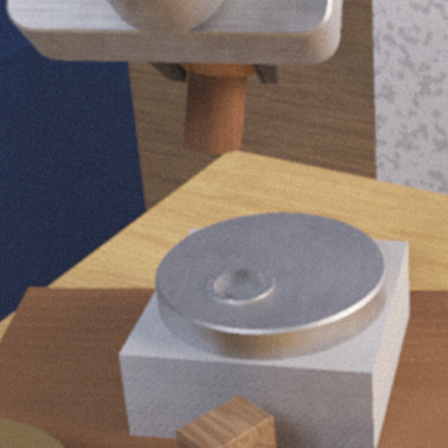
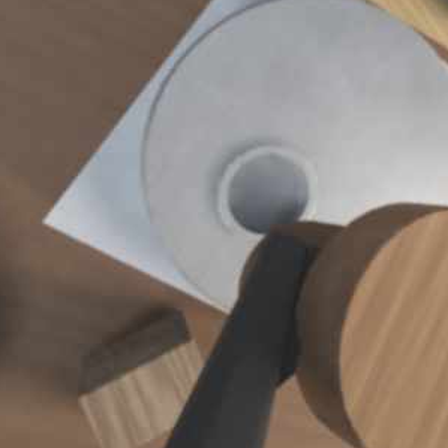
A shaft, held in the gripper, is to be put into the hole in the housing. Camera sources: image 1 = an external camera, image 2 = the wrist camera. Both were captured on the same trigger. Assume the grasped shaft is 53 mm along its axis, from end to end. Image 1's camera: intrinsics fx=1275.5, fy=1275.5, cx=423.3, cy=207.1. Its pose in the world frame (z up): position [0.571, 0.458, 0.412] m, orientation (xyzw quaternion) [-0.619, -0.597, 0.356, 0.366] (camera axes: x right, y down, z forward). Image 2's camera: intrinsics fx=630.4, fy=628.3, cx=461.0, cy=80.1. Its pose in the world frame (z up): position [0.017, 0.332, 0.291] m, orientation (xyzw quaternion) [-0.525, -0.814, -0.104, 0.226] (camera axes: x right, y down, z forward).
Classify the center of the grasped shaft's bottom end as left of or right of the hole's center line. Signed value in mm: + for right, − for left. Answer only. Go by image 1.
-8.0

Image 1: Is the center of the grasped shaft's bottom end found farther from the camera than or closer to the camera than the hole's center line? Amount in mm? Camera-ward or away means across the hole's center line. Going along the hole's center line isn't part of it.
Closer, 13.2 mm

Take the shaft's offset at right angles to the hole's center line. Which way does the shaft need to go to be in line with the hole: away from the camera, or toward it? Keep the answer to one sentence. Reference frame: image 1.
It needs to go away from the camera.

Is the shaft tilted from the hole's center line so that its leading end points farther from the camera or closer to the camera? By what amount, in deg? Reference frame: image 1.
Closer, 5°
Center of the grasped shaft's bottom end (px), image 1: (212, 143)
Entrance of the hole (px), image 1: (241, 283)
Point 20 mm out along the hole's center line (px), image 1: (238, 249)
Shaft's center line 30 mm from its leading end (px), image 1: (217, 81)
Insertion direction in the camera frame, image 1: [0.00, 0.88, 0.48]
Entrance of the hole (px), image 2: (269, 194)
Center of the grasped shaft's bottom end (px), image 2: (300, 283)
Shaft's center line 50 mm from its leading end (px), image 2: (441, 332)
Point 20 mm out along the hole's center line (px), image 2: (283, 199)
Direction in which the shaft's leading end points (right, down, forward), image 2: [-0.62, 0.10, 0.77]
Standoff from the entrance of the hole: 85.7 mm
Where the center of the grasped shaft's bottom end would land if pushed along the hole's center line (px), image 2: (234, 228)
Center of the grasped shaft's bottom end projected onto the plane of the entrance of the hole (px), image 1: (226, 299)

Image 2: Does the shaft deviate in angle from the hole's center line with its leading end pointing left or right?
Left
